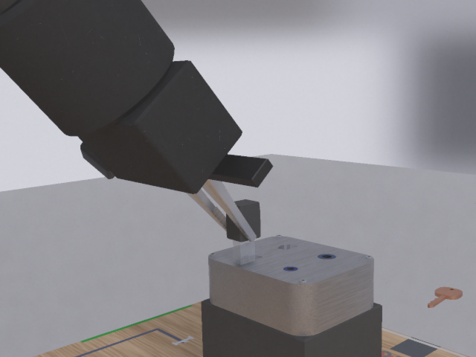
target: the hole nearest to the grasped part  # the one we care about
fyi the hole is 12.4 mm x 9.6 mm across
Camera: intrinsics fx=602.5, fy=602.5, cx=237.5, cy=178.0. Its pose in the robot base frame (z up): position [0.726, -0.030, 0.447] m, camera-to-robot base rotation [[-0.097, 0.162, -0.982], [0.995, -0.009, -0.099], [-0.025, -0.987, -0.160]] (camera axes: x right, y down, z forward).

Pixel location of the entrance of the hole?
(251, 257)
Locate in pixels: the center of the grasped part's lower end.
(244, 262)
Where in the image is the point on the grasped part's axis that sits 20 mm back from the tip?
(243, 229)
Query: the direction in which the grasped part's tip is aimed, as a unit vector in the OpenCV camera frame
[0.02, 0.99, 0.16]
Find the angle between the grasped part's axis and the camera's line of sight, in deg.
73
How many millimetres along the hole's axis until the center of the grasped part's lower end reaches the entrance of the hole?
0.2 mm
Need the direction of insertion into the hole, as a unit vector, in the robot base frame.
[0.00, 0.00, -1.00]
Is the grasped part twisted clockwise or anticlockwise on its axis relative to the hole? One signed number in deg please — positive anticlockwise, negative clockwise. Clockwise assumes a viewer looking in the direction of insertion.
-2
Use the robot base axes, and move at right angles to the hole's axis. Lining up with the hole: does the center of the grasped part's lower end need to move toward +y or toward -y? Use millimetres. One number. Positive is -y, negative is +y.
-3.6
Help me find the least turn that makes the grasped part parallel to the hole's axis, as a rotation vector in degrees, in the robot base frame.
[0, 0, 0]
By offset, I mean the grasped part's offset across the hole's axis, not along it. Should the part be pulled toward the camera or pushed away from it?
pushed
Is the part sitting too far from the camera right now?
No
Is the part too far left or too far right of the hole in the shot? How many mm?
Left, 4.4 mm
